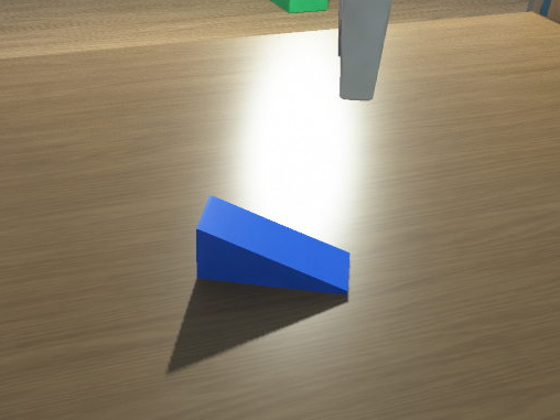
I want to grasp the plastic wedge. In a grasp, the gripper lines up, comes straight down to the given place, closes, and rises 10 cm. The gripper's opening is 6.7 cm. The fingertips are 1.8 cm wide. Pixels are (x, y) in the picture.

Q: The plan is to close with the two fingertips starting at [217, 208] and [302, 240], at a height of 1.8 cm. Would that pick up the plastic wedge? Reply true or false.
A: false
